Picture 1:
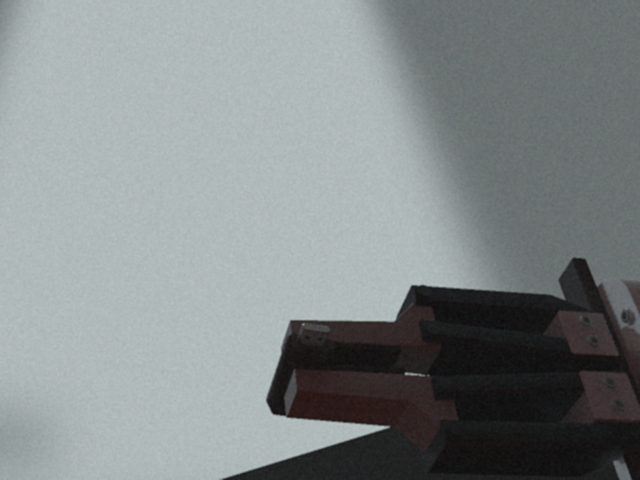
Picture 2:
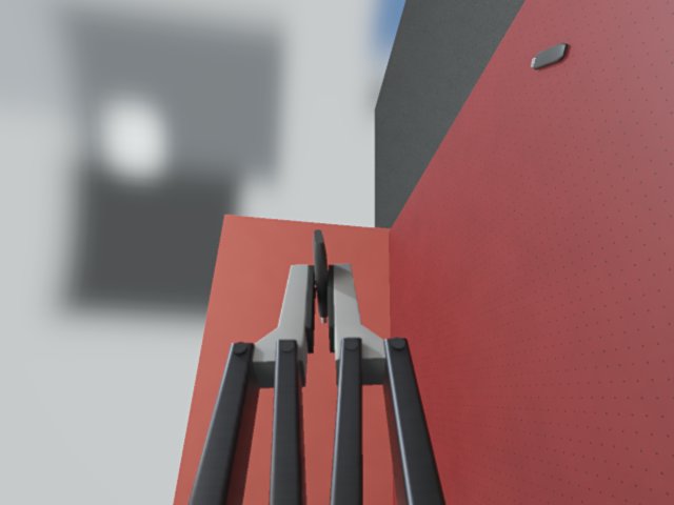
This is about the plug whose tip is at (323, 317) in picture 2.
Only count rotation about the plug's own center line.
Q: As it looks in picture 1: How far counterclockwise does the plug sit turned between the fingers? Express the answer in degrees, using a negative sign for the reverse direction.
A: -6
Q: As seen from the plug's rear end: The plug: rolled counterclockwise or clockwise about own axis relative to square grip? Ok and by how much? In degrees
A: counterclockwise, 6°
